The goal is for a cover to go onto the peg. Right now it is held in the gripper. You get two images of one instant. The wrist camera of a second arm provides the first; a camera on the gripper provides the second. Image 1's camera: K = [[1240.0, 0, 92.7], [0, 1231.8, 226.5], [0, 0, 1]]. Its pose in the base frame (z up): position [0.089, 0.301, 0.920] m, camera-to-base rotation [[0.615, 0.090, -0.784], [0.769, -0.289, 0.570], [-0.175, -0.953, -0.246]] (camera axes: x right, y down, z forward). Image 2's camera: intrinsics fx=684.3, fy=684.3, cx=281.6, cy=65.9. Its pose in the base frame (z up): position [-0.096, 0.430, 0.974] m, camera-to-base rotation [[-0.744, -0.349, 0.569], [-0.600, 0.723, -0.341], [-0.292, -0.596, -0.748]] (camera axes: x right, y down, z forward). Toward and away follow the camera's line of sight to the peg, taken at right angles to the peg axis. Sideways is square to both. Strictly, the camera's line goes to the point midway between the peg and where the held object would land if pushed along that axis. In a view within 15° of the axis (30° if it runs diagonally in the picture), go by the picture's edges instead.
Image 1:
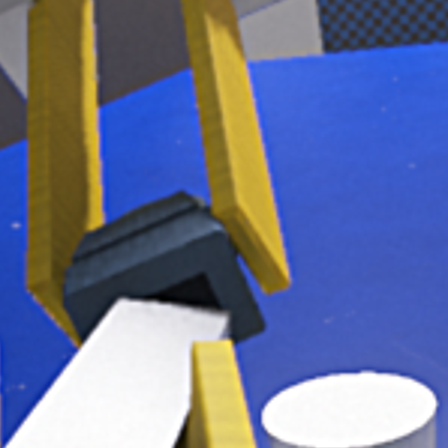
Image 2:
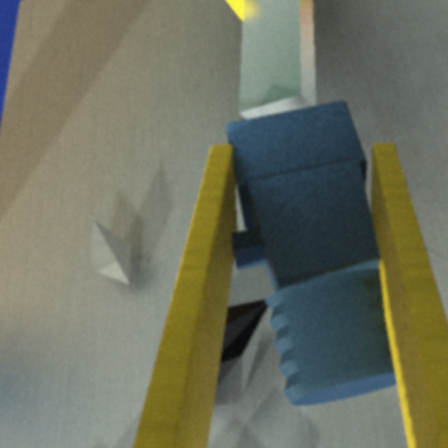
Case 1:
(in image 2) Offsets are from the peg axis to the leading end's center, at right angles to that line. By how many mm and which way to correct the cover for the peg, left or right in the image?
2 mm left

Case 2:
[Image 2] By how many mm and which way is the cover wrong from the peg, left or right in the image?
2 mm right

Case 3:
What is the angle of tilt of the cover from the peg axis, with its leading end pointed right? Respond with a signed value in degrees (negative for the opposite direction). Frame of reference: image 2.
-12

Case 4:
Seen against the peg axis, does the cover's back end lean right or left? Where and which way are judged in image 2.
Right

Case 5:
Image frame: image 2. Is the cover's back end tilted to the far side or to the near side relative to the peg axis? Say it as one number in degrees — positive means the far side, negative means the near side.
-7

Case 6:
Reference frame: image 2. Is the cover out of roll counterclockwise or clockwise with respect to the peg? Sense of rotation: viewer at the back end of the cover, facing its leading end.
Clockwise

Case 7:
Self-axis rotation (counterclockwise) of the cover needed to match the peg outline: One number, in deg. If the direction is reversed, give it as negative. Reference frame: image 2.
+27

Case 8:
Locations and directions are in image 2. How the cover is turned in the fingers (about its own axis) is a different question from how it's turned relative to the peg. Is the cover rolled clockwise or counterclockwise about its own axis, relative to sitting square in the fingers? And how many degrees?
Counterclockwise, 1 deg

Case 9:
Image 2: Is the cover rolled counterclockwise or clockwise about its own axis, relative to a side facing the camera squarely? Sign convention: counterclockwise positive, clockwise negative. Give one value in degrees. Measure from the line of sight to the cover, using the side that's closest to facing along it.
-7

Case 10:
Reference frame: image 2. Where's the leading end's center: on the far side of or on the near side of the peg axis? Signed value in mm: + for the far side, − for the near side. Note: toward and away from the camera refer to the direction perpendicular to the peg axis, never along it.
-1
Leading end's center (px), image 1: x=164, y=315
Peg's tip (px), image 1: x=173, y=330
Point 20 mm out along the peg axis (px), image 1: x=198, y=285
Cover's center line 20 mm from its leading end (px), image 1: x=156, y=271
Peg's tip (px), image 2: x=277, y=111
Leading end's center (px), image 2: x=287, y=134
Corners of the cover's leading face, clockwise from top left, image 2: x=224, y=122, x=346, y=98, x=344, y=146, x=232, y=168
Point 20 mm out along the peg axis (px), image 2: x=277, y=207
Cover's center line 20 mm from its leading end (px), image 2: x=312, y=228
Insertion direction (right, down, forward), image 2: [0.00, -0.82, 0.58]
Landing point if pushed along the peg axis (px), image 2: x=287, y=108
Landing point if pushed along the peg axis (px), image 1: x=156, y=329
